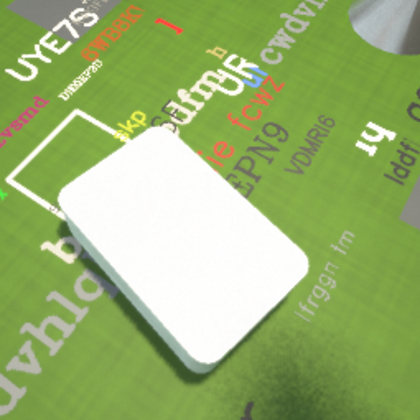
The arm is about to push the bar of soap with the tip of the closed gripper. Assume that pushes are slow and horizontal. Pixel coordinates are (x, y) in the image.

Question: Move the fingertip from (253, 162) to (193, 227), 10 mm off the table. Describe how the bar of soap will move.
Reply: It slides along with almost no turn.
